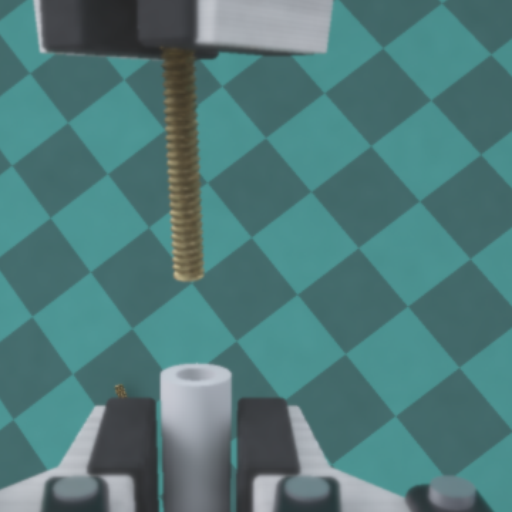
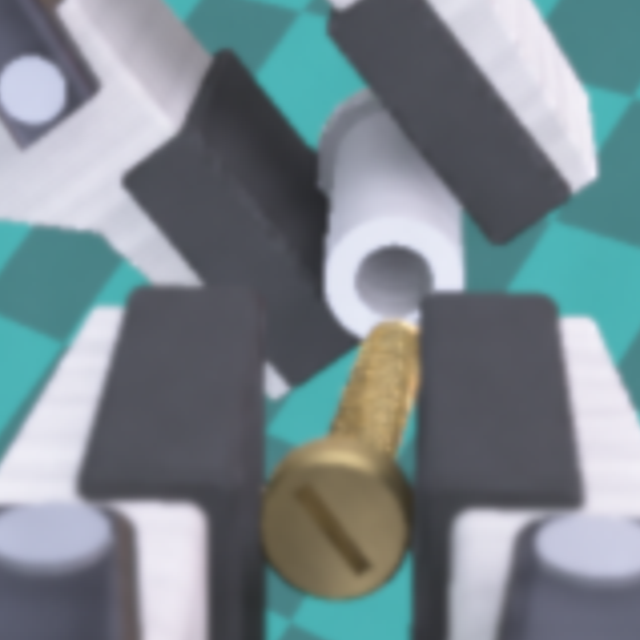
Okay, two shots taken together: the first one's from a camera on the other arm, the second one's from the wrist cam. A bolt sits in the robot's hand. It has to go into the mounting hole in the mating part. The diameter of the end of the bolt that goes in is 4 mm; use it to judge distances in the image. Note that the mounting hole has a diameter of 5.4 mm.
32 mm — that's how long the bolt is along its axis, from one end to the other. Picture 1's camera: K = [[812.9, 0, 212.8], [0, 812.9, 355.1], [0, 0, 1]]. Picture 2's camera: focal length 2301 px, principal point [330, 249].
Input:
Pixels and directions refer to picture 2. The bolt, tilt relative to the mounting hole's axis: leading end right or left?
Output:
right
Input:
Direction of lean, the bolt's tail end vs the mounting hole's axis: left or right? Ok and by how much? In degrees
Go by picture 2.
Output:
5° left
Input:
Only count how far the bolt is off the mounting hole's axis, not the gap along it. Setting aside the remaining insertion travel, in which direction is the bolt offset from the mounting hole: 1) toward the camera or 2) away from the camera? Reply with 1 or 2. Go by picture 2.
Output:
1
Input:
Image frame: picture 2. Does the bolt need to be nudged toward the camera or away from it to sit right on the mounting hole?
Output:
Away from it
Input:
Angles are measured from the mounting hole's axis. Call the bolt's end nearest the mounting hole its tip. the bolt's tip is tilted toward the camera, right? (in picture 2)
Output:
no
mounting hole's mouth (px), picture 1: [196, 374]
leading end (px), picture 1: [189, 276]
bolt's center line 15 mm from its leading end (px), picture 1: [183, 155]
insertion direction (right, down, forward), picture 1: [0.00, 0.96, 0.29]
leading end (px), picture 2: [394, 348]
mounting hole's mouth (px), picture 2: [394, 281]
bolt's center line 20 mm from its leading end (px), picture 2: [360, 449]
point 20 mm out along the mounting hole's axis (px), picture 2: [392, 416]
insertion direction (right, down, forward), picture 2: [0.03, -0.38, 0.92]
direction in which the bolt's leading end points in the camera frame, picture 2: [0.12, -0.22, 0.97]
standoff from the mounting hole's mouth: 13.1 mm
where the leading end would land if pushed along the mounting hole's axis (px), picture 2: [395, 265]
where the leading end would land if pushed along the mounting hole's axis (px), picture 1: [189, 376]
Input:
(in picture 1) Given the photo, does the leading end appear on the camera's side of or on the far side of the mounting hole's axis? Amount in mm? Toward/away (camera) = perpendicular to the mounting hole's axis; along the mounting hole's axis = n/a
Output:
0.8 mm to the camera's side
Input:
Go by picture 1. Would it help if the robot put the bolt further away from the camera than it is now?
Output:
Yes
